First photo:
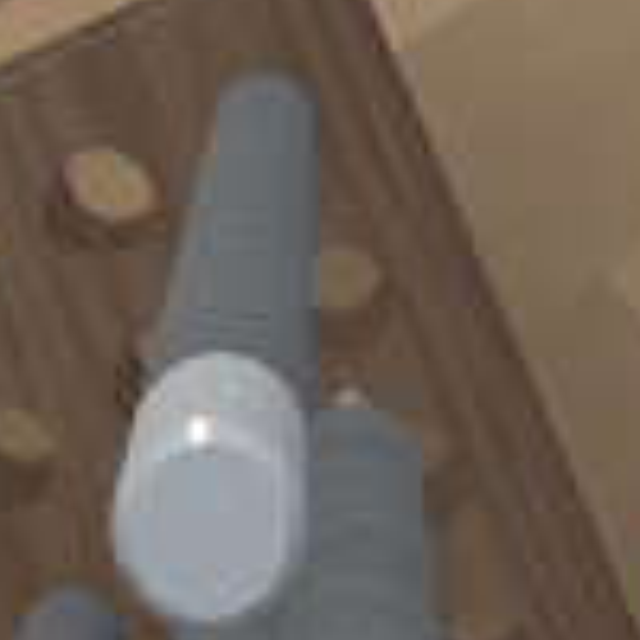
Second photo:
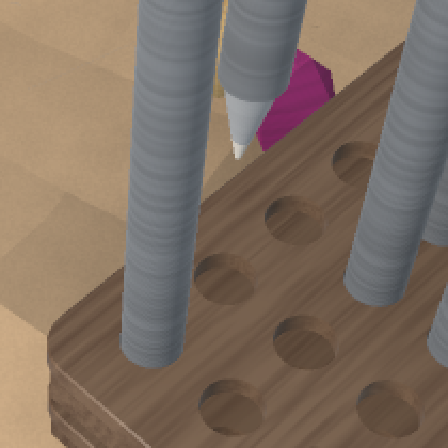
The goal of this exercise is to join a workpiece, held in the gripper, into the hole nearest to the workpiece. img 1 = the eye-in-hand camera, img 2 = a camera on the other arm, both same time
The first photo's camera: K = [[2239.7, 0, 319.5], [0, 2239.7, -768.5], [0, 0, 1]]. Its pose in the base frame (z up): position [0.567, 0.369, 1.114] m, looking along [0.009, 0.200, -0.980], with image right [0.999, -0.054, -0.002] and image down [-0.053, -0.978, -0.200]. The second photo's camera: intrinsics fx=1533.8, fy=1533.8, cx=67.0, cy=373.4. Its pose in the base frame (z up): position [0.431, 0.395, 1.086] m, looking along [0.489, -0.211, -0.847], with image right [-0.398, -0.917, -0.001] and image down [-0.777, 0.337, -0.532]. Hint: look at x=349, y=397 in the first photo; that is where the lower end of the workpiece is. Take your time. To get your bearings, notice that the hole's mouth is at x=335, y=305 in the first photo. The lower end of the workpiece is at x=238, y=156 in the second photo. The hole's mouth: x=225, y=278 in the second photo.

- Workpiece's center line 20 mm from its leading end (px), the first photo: x=353, y=484
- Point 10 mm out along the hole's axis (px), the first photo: x=336, y=333
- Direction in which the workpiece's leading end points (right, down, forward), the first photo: [0.00, 0.16, 0.99]
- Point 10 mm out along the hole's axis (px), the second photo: x=231, y=244
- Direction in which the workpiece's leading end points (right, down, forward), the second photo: [-0.03, 0.54, 0.84]
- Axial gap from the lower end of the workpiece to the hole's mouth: 32.0 mm
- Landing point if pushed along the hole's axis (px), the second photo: x=221, y=274
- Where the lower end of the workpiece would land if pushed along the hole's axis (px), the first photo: x=346, y=301
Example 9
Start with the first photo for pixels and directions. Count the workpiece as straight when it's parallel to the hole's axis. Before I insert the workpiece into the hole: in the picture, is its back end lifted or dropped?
Dropped
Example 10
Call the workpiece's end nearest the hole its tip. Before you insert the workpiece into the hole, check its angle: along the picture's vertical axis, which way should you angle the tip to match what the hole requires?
Down
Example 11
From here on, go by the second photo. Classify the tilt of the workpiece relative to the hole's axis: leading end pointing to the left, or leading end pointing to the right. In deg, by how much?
2 degrees left
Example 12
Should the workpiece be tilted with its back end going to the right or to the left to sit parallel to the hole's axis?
Left
